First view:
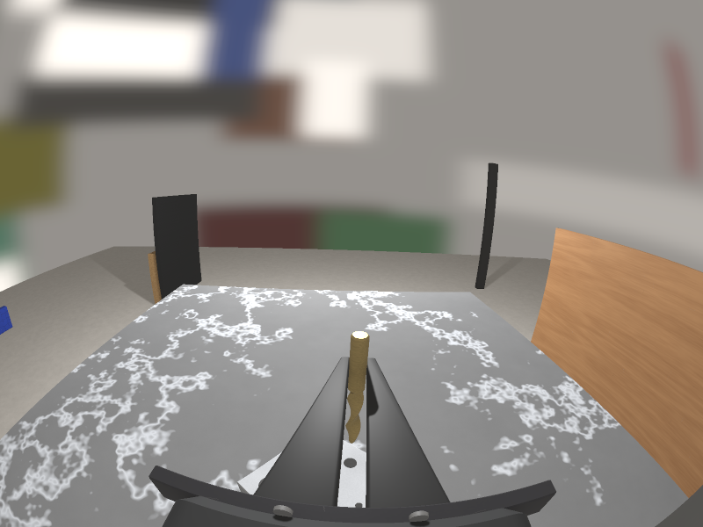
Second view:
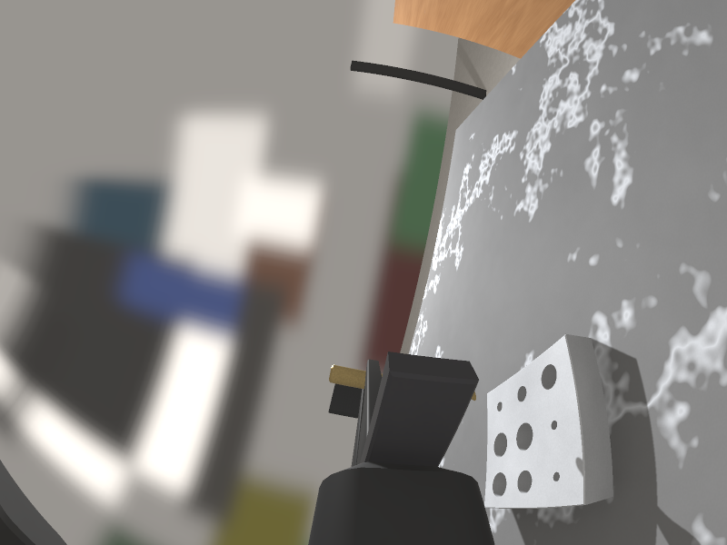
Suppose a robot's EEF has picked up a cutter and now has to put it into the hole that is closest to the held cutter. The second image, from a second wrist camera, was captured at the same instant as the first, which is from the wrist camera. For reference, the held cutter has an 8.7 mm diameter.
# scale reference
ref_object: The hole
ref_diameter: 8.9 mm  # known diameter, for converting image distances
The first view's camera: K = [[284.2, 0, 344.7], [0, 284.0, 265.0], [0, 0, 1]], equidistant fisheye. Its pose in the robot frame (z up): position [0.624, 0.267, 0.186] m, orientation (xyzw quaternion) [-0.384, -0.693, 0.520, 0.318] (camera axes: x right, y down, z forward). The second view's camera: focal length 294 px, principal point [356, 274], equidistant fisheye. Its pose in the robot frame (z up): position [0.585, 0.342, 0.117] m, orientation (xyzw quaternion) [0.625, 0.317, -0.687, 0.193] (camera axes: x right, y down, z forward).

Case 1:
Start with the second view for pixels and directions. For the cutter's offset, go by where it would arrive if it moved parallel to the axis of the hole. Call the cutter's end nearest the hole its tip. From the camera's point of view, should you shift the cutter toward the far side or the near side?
The far side

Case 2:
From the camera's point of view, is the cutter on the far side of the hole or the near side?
The near side

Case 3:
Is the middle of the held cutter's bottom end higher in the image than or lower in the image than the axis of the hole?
Lower
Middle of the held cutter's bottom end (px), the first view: [351, 438]
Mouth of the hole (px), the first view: [350, 462]
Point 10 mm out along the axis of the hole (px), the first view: [351, 454]
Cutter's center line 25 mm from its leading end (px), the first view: [354, 409]
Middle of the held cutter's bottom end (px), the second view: [473, 394]
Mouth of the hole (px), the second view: [521, 393]
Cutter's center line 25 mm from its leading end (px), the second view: [427, 389]
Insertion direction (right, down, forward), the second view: [0.98, 0.19, -0.02]
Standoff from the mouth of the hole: 31.6 mm
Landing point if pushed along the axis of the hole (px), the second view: [523, 398]
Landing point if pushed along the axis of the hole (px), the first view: [349, 466]
